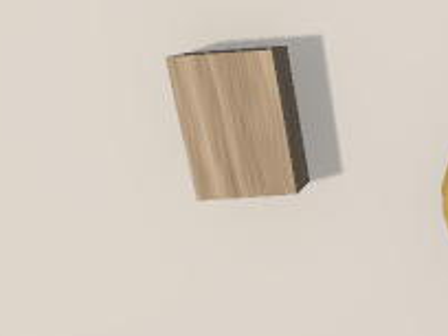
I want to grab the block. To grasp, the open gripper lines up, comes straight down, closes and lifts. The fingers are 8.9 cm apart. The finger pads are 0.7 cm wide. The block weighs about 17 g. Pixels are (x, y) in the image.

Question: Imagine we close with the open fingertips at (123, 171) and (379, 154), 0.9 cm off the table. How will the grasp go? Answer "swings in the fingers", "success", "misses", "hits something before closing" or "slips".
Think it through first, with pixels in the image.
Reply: Way in: clear.
The fingers overlap it by 0.9 cm from their tips.
Width at the pads: 3.3 cm
Once gripped, the pads press on it head-on.
Weight: about 17 g
Center of mass: (241, 123), 1.4 cm horizontally from the middle of where it's gripped
The pads can hold that.
Answer: success
